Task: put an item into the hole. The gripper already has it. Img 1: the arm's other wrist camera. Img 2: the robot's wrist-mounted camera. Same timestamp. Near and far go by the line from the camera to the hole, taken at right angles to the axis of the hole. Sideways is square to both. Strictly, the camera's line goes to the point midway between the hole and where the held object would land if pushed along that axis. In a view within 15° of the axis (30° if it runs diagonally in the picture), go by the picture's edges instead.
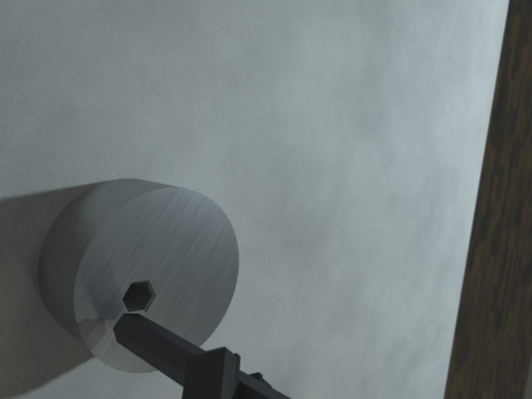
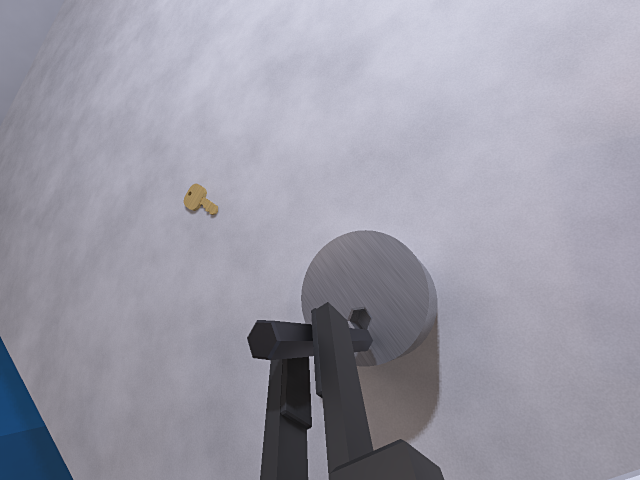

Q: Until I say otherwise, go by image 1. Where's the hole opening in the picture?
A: (138, 297)
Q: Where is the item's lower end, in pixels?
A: (126, 326)
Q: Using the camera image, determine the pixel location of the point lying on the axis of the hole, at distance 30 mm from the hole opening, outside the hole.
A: (197, 331)
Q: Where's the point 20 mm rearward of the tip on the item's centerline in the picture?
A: (167, 351)
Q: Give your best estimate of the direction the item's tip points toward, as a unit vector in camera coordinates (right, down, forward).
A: [-0.73, -0.12, 0.68]
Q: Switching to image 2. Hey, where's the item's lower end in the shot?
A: (362, 339)
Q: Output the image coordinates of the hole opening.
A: (359, 319)
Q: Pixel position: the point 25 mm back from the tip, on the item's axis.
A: (337, 339)
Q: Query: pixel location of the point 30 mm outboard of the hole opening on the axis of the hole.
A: (330, 317)
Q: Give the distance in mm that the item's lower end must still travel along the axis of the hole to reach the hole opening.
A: 6 mm
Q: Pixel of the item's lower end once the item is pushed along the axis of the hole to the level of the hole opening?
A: (366, 339)
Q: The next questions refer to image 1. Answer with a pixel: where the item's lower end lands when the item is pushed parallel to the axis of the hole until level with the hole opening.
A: (117, 320)
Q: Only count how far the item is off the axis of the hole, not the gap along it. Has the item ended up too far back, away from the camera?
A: No
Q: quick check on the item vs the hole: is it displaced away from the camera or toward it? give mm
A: toward the camera, 2 mm
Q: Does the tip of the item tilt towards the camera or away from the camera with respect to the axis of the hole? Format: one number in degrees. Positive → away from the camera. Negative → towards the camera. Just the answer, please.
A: -1
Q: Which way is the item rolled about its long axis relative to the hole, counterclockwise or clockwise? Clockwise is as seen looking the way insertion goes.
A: clockwise
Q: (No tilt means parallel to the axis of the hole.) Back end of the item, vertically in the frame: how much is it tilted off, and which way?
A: 2°, up
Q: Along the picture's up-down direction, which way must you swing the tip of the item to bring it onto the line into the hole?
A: Upward
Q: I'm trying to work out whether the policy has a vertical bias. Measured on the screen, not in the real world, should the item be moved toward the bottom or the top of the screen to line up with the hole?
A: Top
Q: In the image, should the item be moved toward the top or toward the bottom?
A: Top
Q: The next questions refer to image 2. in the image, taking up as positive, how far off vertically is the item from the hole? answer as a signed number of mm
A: -8 mm
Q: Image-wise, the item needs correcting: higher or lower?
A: Higher
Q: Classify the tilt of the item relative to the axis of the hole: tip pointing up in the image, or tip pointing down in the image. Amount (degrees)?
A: 2 degrees down
